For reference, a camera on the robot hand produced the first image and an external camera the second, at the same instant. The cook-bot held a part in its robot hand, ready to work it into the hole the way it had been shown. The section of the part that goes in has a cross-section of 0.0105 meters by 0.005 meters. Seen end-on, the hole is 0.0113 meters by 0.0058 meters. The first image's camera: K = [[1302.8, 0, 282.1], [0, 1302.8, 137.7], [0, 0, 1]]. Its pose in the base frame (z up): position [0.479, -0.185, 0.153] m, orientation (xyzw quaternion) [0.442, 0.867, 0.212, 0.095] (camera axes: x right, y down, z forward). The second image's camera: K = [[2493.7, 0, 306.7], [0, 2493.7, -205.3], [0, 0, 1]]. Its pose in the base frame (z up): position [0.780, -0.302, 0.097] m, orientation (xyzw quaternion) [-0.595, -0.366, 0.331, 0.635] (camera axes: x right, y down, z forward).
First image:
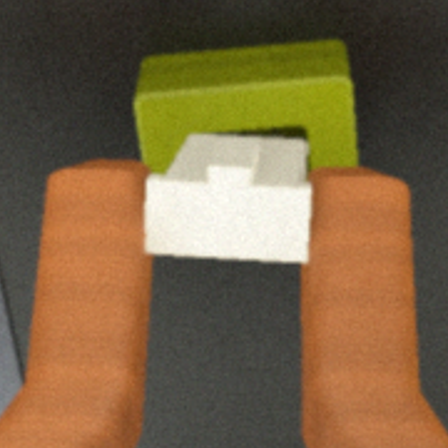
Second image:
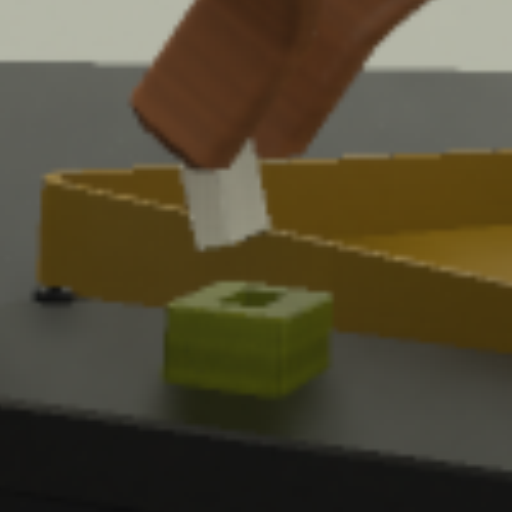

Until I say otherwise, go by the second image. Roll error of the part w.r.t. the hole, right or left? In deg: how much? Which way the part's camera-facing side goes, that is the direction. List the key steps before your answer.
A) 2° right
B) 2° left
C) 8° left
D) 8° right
Across its tip, its midline runs from (216, 242) to (252, 236)
Matched to the hole, that would run from (214, 243) to (253, 236)
So it's rolled about 8° left
Answer: C
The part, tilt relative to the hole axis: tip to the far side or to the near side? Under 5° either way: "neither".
neither
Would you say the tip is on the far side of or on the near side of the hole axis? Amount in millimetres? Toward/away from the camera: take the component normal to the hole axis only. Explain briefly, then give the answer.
The second image: tip at (234, 239), hole at (252, 298)
The first image: tip at (246, 163), hole at (249, 156)
Let g be the gap along the axis, d the offset away from the second image's camera, and s the offset to the right in the second image
s ≈ -2.6 mm
In the second image it looks 6.6 mm out along the axis: 0.98 g + 0.17 d = 6.6
In the first image it looks -0.3 mm across the axis (right is positive): 0.91 d + 0.41 s = -0.3
Solving: g = 6.6 mm, d = 0.8 mm
Answer: Far side, 0.8 mm
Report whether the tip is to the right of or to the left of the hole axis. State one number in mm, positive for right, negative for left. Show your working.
Tip at (234, 239), hole at (252, 298)
Gap along the axis ≈ 6.6 mm
Pushed straight in, it lands at (230, 295)
Its miss has a component of 22.2 px left
Scale that way ≈ 8.46 px/mm
Offset = 22.2 / 8.46 = 2.6 mm
Answer: -2.6
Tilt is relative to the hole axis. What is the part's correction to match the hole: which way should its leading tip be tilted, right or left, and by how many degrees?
Left, 16 degrees
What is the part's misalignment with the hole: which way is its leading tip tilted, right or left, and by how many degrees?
Right, 16 degrees
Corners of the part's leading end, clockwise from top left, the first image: (188, 132), (307, 139), (304, 194), (186, 188)
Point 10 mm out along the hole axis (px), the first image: (249, 210)
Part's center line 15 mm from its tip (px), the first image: (232, 205)
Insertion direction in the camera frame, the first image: [-0.02, -0.45, 0.89]
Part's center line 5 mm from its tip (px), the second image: (225, 198)
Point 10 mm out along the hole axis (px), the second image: (258, 213)
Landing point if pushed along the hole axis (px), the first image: (246, 130)
